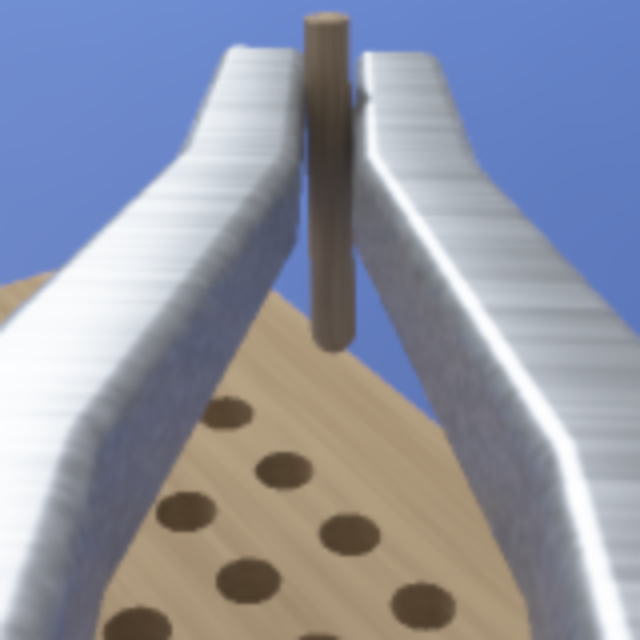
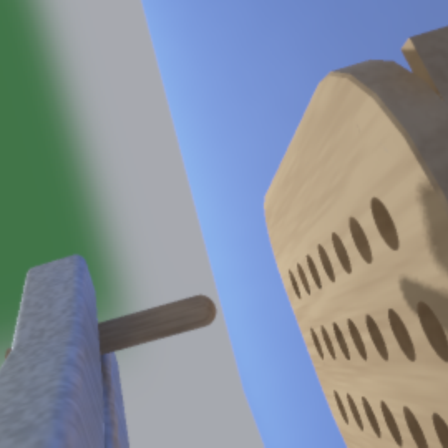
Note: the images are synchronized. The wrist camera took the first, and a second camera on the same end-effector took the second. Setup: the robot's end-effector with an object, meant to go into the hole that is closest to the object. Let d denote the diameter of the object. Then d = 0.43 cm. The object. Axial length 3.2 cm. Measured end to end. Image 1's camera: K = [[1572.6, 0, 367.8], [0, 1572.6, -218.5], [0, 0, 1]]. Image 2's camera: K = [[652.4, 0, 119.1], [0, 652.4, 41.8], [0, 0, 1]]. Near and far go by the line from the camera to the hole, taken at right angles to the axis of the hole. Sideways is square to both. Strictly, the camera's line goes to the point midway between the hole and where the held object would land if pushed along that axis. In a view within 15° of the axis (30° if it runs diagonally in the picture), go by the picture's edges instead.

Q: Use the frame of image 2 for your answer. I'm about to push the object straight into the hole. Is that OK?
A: Not yet. Swing the object's back end 9° toward the camera, pivoting on its tip. Move the object 1.9 mm up in the image and 1.2 mm toward the camera. Then push it straight in.
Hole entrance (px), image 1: [349, 534]
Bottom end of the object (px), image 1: [334, 350]
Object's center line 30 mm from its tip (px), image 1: [326, 35]
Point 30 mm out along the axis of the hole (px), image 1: [362, 250]
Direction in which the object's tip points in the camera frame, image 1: [0.02, 1.00, 0.07]
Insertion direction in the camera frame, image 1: [-0.04, 0.98, 0.21]
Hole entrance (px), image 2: [341, 252]
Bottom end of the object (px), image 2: [215, 306]
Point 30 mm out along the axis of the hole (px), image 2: [141, 314]
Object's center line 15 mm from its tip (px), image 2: [116, 334]
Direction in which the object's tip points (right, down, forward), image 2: [0.94, -0.31, -0.12]
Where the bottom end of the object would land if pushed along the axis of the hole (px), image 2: [344, 266]
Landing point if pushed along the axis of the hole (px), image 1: [326, 533]
